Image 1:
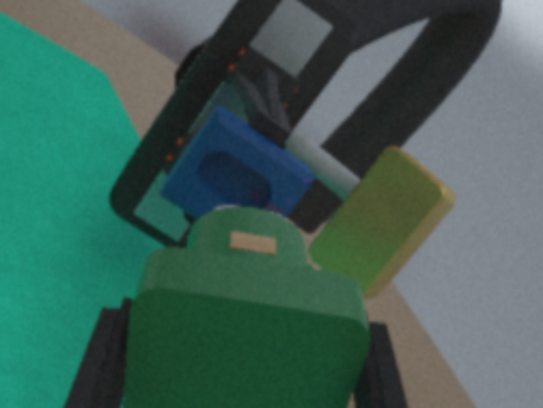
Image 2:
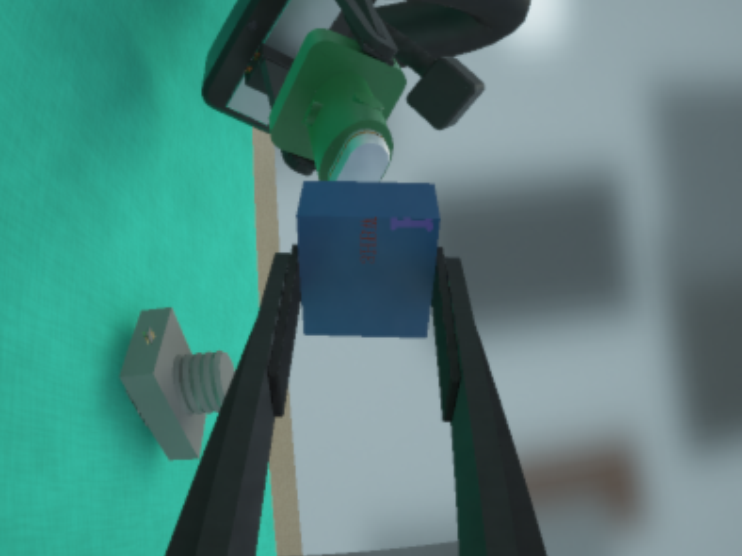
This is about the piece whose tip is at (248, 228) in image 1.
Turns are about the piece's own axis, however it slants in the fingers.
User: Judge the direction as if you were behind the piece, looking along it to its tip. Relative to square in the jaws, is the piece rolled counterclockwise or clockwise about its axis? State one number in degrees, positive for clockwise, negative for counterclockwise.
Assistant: 7

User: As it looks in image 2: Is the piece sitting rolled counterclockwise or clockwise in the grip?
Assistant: counterclockwise
